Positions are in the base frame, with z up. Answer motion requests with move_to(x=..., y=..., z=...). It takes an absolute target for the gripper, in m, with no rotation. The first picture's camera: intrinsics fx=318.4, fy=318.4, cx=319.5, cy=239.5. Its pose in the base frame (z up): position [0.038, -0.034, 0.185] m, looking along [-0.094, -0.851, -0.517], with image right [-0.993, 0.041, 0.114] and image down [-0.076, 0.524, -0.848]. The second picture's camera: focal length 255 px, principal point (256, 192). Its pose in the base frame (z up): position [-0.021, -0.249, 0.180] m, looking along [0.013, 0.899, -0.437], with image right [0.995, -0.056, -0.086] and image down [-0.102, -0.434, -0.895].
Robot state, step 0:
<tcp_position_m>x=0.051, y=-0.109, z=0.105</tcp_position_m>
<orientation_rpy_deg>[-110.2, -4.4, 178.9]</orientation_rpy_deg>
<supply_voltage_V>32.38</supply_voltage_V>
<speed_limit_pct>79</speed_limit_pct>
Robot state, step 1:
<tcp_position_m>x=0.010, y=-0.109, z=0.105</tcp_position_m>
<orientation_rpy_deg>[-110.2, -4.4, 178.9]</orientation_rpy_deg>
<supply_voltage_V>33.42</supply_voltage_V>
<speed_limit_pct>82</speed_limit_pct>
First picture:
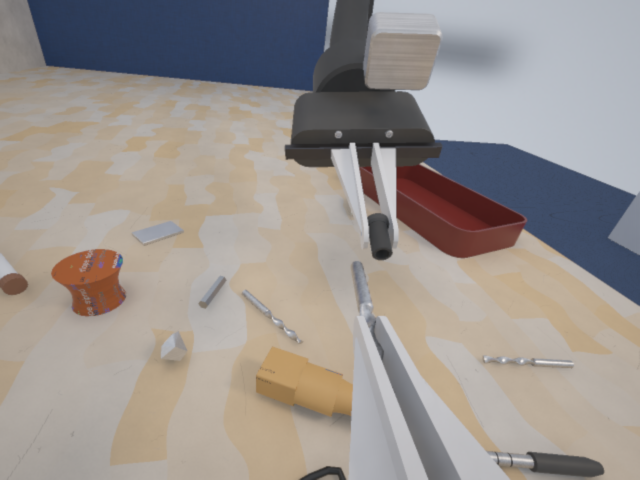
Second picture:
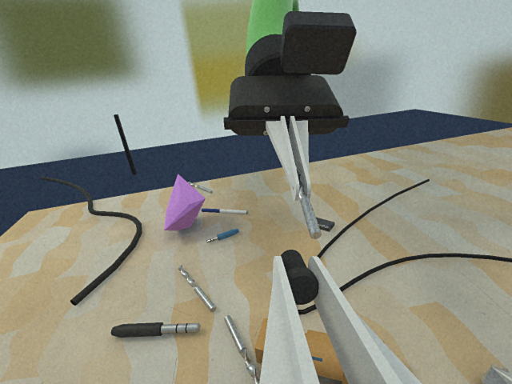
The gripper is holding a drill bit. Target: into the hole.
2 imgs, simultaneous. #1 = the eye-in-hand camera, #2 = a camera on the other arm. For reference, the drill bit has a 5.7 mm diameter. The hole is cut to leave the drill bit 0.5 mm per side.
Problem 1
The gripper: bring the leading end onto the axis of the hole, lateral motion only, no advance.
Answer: move_to(x=-0.005, y=-0.110, z=0.100)

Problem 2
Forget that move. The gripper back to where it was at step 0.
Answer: move_to(x=0.051, y=-0.109, z=0.105)

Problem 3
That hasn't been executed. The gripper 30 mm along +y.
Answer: move_to(x=0.010, y=-0.079, z=0.105)
